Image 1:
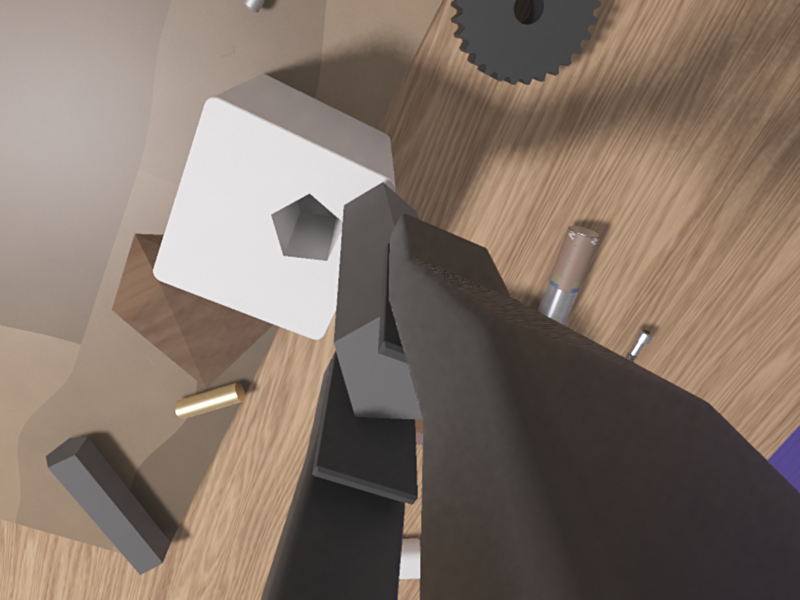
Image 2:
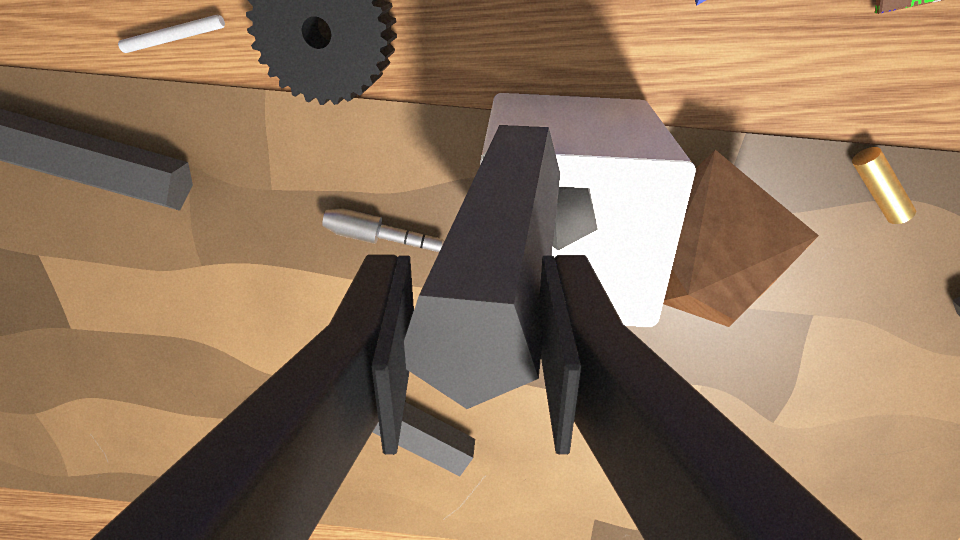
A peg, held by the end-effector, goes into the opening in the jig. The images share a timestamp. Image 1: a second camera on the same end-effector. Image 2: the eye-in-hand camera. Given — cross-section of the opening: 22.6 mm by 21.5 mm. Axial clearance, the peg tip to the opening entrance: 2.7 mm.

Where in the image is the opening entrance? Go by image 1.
(307, 230)

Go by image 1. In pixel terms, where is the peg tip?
(379, 219)

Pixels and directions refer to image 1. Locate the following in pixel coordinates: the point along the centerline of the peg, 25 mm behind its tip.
(383, 244)

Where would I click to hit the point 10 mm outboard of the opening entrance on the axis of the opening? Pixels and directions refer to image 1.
(303, 242)

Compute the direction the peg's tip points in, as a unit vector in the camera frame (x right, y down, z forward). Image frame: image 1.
[-0.08, -0.39, 0.92]

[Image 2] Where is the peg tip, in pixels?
(522, 158)

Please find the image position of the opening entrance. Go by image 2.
(562, 216)

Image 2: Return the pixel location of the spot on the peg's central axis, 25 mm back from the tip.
(512, 192)

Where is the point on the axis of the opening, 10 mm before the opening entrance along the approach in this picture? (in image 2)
(564, 231)

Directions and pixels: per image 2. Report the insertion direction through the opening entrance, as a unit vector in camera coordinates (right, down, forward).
[0.08, -0.52, 0.85]

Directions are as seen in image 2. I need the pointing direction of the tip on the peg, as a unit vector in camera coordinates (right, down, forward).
[0.16, -0.50, 0.85]

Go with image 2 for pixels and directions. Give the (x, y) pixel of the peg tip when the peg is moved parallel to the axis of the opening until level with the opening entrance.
(522, 155)

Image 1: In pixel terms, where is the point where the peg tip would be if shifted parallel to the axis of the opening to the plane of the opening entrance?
(379, 217)

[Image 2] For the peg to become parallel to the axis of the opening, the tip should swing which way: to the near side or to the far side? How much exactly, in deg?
1° to the near side

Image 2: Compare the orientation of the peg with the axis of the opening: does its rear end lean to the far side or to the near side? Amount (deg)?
1° to the near side

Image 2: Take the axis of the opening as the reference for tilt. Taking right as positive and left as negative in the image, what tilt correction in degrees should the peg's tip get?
-5°

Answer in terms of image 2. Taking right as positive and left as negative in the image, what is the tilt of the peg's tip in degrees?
5°

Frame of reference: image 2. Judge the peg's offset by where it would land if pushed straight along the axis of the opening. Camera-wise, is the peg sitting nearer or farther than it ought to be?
nearer

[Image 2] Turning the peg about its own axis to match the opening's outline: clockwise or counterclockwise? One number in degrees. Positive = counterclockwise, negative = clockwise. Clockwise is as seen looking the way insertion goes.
-2

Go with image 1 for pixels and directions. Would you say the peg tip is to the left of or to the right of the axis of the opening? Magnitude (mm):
21.1 mm right
